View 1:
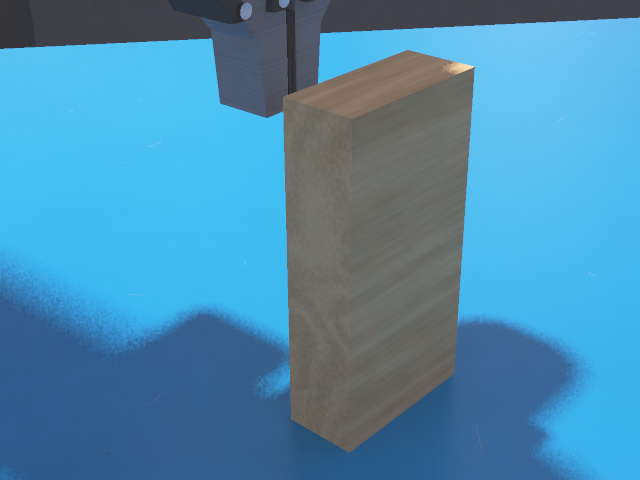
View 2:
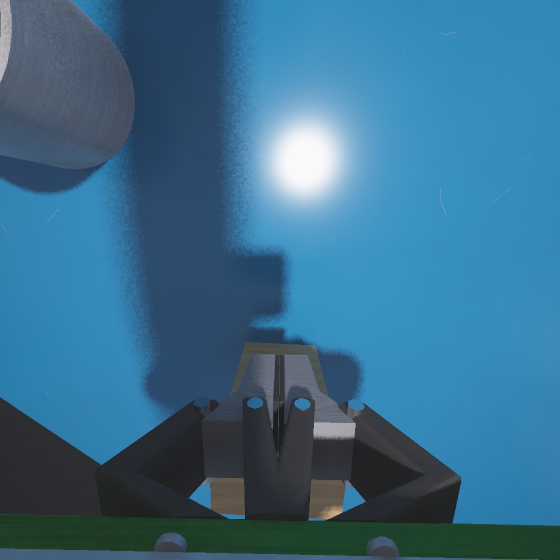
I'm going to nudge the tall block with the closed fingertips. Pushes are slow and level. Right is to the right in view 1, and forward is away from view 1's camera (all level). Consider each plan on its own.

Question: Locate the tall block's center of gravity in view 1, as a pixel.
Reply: (378, 251)

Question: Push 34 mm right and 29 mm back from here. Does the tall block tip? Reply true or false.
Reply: true

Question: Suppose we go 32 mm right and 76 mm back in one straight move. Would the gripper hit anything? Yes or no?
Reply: Yes
